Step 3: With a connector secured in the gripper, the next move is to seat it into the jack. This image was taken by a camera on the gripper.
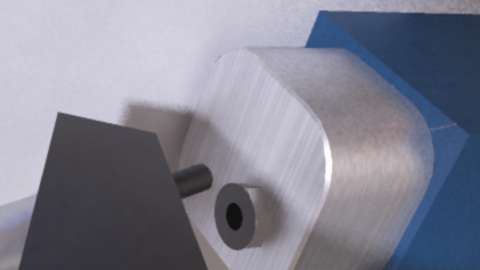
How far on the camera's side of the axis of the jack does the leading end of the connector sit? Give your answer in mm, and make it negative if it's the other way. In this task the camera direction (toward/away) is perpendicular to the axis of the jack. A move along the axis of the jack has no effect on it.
3.2
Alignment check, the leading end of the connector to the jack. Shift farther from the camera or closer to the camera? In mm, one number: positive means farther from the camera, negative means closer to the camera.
3.2
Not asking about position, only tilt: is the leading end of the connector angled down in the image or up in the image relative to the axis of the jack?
Up
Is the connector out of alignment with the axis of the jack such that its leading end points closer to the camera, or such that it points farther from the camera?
Closer
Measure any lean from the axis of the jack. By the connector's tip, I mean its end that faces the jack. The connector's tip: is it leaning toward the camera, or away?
toward
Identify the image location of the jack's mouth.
[234, 216]
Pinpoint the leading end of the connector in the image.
[207, 175]
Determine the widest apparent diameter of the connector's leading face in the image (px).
19 px
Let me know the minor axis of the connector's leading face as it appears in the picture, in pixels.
10 px
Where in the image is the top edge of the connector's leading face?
[204, 166]
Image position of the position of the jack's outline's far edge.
[226, 217]
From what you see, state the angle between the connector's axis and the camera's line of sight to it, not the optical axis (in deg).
57.6°
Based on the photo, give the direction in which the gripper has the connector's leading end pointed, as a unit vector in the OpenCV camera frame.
[0.84, -0.29, 0.46]
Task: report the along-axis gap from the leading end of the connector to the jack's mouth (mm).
6.4 mm
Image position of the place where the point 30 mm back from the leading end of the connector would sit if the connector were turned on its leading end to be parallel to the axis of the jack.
[14, 191]
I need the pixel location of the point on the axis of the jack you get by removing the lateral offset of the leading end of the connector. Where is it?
[199, 220]
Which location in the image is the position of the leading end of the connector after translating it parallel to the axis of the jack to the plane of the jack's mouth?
[242, 172]
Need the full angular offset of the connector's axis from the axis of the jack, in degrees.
12.5°
